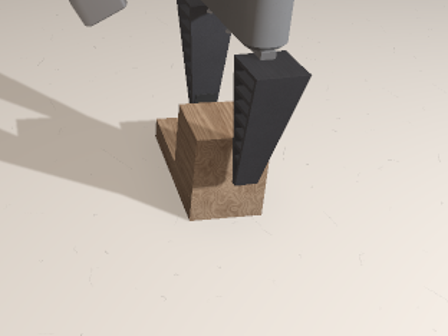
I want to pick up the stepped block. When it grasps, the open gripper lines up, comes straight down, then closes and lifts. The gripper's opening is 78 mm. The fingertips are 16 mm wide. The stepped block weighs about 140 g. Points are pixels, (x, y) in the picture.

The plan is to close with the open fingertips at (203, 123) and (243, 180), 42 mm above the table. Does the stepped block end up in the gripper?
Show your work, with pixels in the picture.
Way in: clear.
The fingers overlap it by 25 mm from their tips.
Width at the pads: 51 mm
Once gripped, the pads press on it about 5° from head-on.
Weight: about 140 g
Center of mass: (213, 155), 15 mm horizontally from the middle of where it's gripped
The pads can hold that.
Answer: Yes.
